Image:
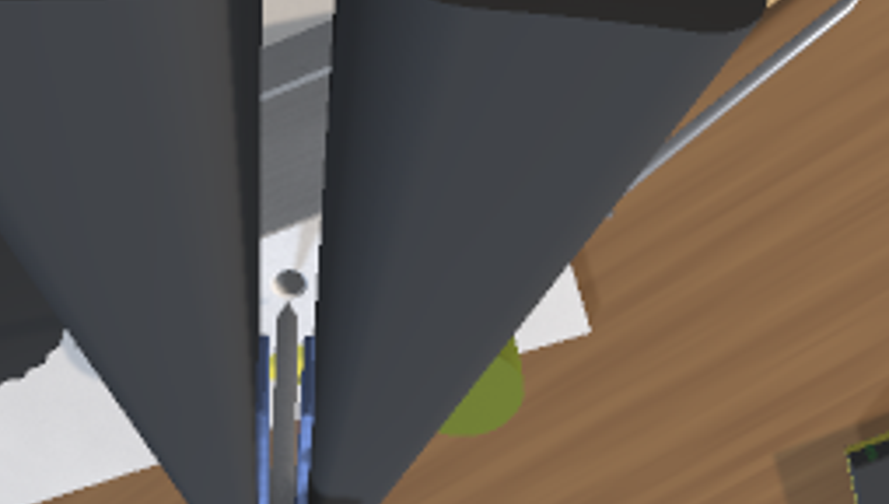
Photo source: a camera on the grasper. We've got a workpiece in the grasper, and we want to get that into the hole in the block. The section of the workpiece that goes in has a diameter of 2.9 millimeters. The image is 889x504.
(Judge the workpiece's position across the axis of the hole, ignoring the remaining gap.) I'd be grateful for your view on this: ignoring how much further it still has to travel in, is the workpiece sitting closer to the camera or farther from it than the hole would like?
farther

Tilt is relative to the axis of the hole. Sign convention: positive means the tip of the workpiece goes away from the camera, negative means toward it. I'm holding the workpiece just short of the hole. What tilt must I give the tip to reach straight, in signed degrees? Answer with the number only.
-5

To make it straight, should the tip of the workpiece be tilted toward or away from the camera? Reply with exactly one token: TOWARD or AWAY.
TOWARD
